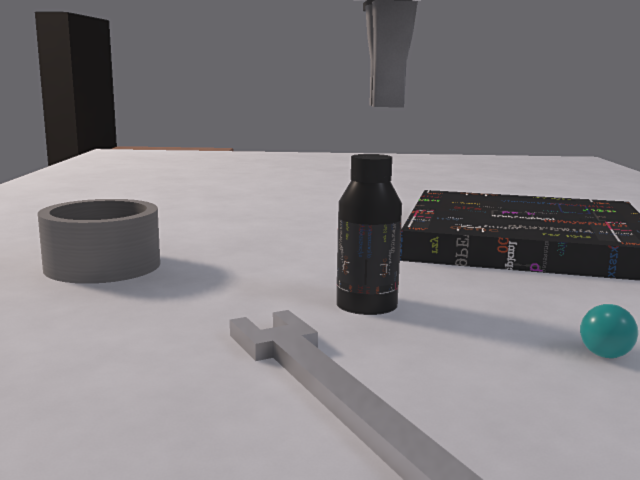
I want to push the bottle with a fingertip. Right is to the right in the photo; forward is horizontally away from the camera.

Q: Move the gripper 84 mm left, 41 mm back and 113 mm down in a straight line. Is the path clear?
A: Yes
